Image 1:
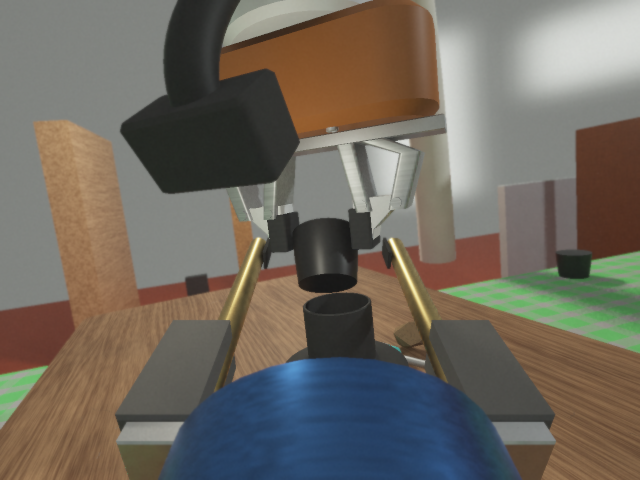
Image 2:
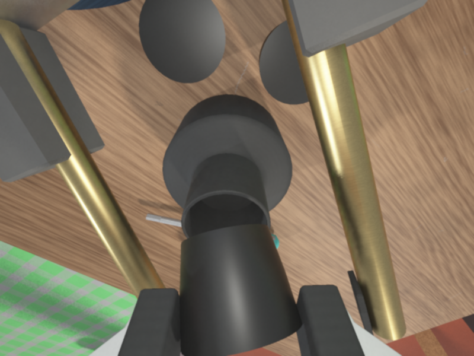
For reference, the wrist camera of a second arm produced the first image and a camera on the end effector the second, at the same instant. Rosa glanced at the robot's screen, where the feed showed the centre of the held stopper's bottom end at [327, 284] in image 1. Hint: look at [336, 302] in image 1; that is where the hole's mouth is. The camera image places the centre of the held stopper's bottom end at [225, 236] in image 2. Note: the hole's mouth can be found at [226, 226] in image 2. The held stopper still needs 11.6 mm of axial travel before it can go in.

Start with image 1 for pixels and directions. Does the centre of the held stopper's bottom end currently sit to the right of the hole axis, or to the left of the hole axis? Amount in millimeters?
Left, 3.3 mm
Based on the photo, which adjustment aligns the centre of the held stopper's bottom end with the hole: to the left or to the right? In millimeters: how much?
Right, 3.3 mm
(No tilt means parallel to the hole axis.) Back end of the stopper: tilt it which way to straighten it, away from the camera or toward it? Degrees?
Toward the camera, 34.4°
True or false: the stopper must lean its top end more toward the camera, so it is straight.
True
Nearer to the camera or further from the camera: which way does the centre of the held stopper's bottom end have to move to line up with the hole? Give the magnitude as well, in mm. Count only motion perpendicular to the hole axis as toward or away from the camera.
Further, 6.9 mm
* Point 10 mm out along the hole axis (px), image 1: [334, 282]
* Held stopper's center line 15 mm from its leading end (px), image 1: [326, 254]
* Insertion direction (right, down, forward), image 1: [0.11, 0.99, 0.12]
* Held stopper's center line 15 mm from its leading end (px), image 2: [234, 288]
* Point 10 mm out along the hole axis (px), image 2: [225, 248]
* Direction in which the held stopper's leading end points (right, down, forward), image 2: [-0.19, -0.90, 0.39]
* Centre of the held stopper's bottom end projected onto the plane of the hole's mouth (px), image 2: [226, 211]
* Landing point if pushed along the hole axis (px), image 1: [330, 307]
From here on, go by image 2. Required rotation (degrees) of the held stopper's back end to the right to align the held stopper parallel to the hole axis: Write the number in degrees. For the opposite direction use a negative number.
-12.1
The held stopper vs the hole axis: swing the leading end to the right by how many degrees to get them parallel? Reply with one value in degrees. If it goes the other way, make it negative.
12.1
